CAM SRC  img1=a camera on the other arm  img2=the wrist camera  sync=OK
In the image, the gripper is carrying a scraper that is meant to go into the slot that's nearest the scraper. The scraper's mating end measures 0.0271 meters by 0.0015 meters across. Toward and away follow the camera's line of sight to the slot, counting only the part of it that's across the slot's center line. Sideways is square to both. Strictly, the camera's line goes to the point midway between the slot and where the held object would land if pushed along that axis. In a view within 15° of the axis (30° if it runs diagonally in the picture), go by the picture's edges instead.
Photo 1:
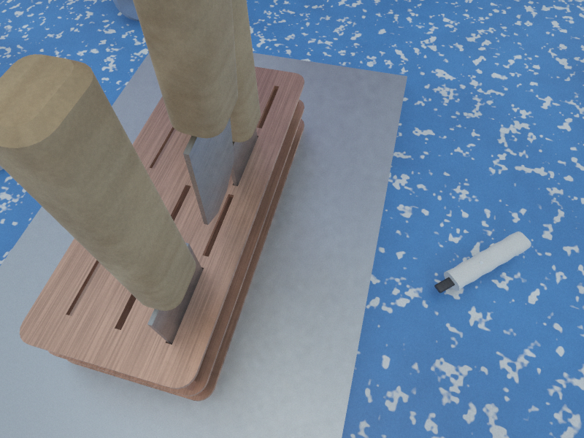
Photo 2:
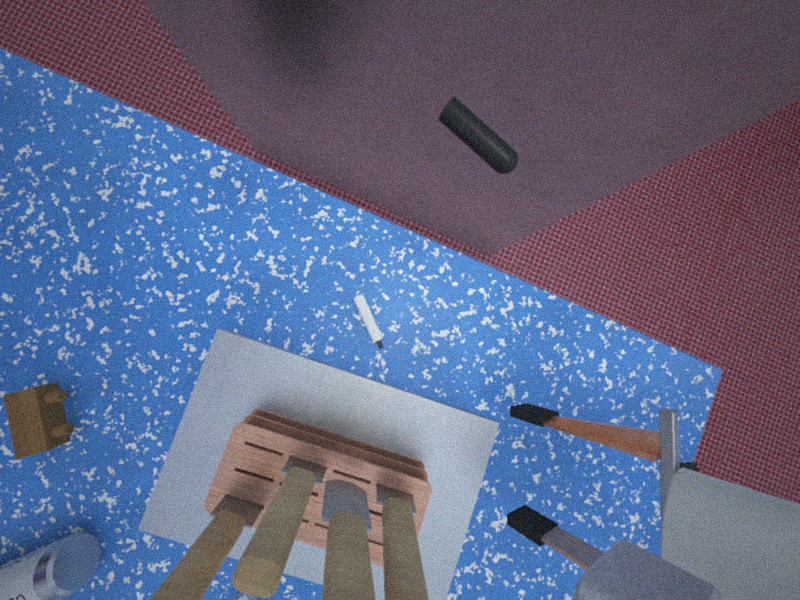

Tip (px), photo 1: [221, 201]
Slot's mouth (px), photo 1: [218, 223]
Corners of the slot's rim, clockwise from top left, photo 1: [228, 194], [234, 195], [208, 256], [202, 255]
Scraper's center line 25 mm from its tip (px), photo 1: [214, 163]
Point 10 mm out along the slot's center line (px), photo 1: [213, 209]
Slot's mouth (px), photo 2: [351, 476]
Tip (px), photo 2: [346, 481]
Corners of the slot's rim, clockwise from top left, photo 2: [333, 469], [370, 481], [369, 484], [332, 472]
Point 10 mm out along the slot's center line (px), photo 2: [350, 485]
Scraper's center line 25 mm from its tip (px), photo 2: [346, 500]
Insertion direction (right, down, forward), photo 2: [-0.07, 0.06, 1.00]
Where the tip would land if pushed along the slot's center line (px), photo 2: [347, 472]
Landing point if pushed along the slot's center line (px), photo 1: [226, 216]

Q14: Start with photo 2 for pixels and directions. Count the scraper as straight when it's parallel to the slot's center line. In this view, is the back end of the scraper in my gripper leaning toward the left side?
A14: No

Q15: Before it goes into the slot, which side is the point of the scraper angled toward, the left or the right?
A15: It's angled toward the left.

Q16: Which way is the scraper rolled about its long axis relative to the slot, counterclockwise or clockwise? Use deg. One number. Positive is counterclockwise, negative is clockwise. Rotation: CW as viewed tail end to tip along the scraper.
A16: 0

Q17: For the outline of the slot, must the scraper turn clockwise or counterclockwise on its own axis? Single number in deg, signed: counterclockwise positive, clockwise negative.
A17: 0

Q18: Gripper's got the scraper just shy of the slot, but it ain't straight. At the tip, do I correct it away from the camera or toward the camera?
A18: Toward

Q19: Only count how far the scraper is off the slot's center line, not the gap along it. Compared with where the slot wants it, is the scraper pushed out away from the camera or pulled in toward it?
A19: Pulled in

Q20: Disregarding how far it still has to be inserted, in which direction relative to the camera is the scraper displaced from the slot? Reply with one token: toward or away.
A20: toward
